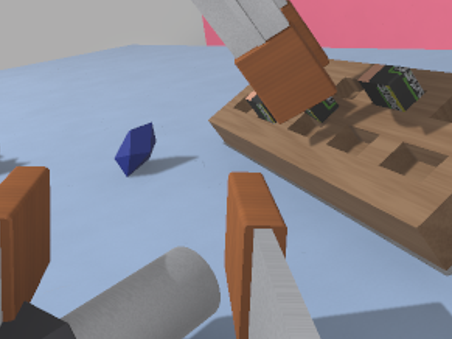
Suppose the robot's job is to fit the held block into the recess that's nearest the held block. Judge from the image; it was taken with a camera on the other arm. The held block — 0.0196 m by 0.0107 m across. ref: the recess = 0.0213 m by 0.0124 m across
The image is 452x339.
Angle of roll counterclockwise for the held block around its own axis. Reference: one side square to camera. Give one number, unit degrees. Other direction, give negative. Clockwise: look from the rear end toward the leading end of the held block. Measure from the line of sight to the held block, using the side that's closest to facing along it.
10
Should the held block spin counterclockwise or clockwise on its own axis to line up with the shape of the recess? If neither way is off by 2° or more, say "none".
Counterclockwise
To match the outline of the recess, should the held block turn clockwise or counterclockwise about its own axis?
Counterclockwise
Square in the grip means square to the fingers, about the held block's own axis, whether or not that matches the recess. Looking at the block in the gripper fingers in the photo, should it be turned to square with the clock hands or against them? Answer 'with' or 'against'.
with
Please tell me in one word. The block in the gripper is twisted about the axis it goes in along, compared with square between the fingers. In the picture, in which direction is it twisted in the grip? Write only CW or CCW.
CCW
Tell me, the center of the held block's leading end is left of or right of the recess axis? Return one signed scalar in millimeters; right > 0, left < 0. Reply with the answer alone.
8
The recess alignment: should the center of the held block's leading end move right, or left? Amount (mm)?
8 mm left
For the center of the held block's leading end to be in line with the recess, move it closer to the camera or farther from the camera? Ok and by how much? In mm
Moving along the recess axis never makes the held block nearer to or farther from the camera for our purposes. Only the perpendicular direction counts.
0 mm
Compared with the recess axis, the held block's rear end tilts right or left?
Left
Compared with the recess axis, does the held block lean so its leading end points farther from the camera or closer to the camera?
Farther
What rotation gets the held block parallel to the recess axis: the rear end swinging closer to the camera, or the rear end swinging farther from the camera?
Farther
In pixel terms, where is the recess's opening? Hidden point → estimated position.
(307, 124)
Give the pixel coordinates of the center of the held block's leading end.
(320, 109)
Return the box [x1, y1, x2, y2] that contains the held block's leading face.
[304, 96, 338, 122]
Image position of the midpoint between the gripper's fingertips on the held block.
(305, 89)
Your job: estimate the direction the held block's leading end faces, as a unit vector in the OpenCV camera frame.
[0.65, 0.69, 0.33]
